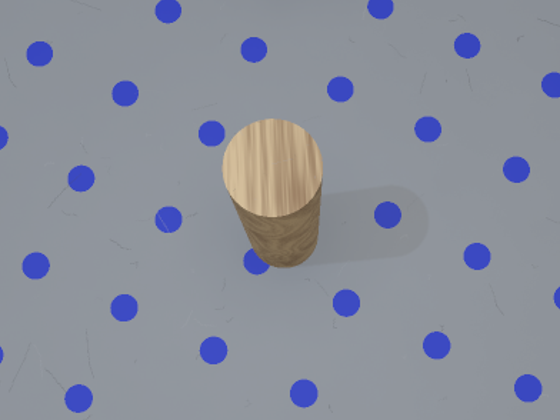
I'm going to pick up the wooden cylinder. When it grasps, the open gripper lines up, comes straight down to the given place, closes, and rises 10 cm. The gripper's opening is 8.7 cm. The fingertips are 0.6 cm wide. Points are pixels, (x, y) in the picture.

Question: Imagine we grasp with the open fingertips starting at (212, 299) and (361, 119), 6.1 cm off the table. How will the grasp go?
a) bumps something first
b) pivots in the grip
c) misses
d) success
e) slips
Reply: d
